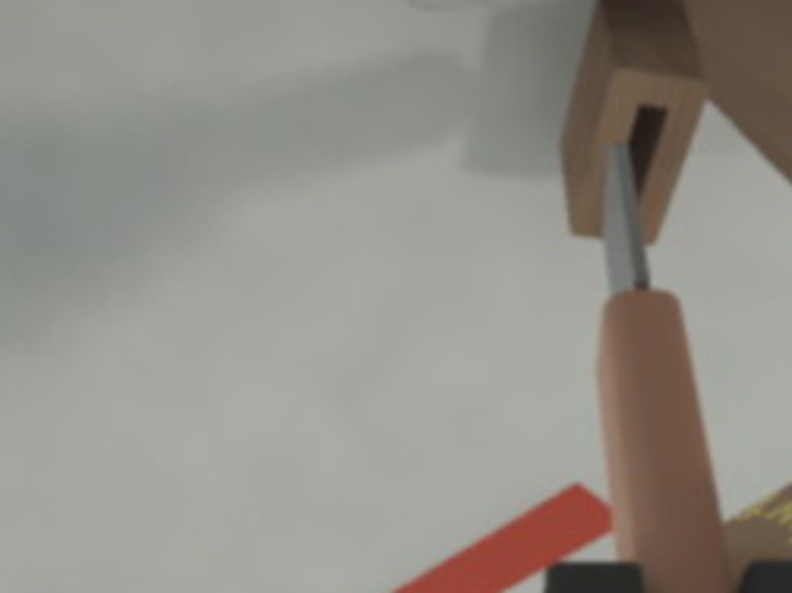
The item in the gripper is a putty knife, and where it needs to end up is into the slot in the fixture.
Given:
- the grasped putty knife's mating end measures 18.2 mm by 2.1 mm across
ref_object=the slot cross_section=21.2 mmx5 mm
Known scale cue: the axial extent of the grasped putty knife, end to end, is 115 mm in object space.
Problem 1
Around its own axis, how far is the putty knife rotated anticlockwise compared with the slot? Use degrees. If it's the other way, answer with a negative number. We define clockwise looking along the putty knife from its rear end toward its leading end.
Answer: 10

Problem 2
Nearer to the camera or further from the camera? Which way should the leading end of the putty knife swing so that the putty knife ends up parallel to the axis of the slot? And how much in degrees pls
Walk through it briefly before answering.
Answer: If it were straight, the putty knife would be seen about 33° from end-on
It's seen about 35° from end-on
Its rear end leans 35 - 33 = 2° further from the camera, so its leading end points nearer to the camera
=> further, 2 degrees

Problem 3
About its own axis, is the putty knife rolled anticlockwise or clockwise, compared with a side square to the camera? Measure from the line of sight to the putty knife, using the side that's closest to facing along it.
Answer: clockwise

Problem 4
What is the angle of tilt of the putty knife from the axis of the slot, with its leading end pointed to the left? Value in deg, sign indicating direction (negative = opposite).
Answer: -1

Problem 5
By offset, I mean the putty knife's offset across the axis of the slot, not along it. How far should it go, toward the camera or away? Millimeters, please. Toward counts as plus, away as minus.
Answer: -3.9 mm

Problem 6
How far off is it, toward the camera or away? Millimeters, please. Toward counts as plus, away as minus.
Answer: +3.9 mm
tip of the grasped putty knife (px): (610, 164)
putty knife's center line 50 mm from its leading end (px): (643, 386)
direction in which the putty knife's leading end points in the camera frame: [-0.02, -0.76, 0.65]
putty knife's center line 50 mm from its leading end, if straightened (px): (647, 375)
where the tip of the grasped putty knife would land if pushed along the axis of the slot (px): (607, 149)
